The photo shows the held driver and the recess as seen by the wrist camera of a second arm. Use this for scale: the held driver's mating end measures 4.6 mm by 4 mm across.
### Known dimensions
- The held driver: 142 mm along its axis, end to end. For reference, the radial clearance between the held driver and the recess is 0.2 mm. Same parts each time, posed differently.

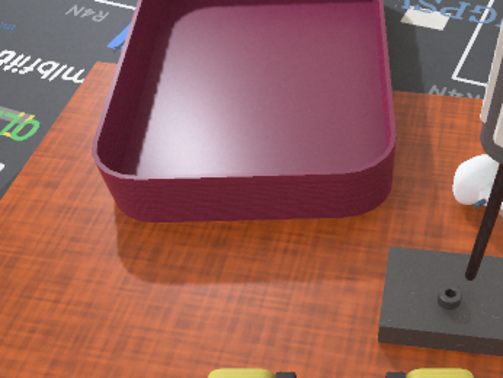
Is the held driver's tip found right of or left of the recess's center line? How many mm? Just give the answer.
6 mm right

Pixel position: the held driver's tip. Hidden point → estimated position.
[470, 276]

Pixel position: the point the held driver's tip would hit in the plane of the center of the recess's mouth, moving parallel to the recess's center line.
[464, 295]

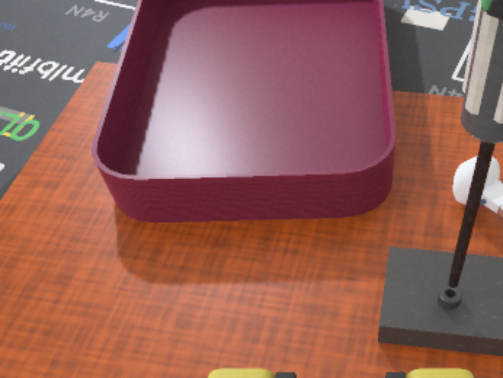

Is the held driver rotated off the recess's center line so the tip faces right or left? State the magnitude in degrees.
0 degrees

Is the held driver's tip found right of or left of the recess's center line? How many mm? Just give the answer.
0 mm

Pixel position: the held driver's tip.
[452, 284]

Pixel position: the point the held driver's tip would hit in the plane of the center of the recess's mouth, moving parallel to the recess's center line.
[450, 292]

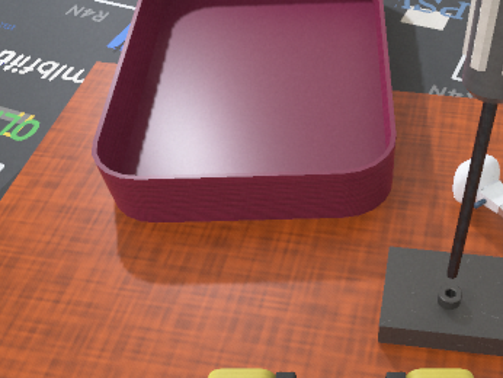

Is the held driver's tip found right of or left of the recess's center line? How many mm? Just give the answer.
1 mm left

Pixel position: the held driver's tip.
[451, 275]

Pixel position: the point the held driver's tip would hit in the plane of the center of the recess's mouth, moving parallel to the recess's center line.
[447, 293]

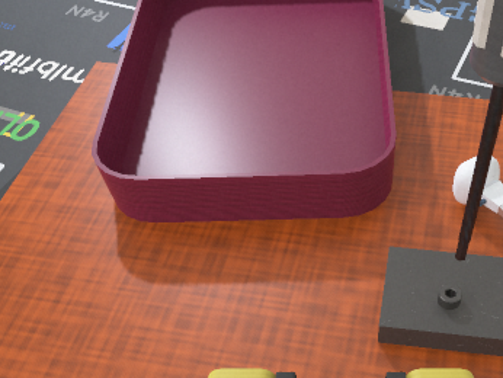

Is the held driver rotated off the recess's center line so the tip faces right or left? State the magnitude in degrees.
0 degrees

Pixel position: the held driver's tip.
[460, 257]

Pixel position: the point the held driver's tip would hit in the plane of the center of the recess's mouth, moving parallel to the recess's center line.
[450, 295]

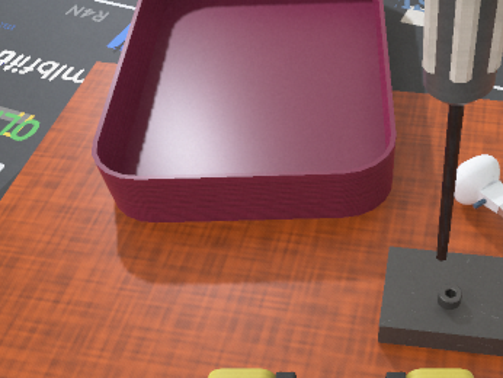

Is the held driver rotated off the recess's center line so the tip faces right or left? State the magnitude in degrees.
4 degrees right

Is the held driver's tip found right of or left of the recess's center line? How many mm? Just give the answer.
7 mm left

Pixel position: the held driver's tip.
[441, 257]

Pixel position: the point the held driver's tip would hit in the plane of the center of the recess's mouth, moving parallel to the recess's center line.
[436, 284]

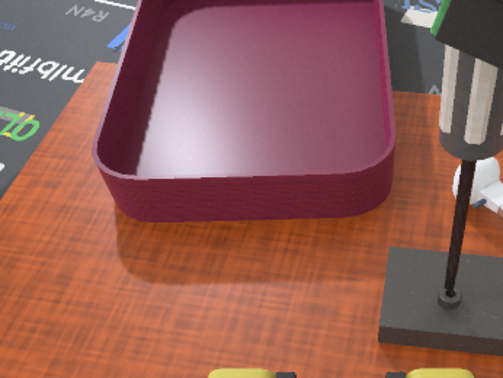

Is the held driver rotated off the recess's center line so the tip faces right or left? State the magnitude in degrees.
3 degrees right

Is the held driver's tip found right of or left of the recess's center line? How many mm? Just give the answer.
1 mm left

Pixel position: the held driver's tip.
[449, 286]

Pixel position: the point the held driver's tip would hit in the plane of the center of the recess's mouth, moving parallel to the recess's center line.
[447, 293]

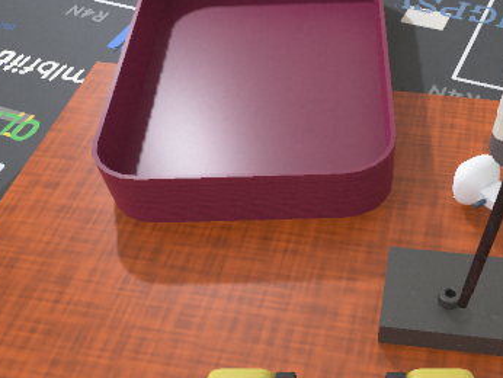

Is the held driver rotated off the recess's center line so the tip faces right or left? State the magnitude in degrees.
3 degrees left

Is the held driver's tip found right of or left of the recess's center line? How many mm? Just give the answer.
6 mm right

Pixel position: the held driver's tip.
[462, 304]

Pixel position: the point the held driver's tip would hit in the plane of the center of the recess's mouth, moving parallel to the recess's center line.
[460, 309]

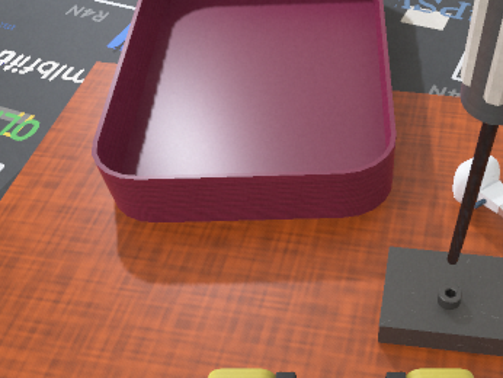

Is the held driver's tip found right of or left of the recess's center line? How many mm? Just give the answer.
2 mm left

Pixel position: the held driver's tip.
[452, 260]

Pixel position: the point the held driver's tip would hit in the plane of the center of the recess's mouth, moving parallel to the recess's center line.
[444, 295]
